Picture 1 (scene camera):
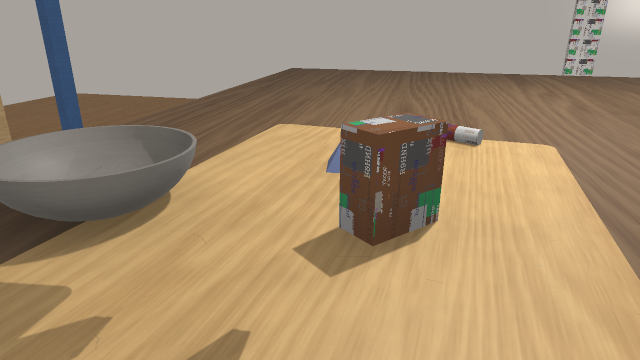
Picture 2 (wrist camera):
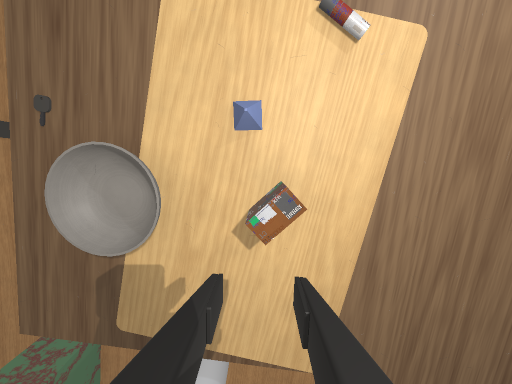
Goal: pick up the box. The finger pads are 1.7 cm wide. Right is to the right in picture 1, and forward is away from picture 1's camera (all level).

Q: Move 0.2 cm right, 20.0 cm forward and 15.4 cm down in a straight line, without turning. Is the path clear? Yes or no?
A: Yes
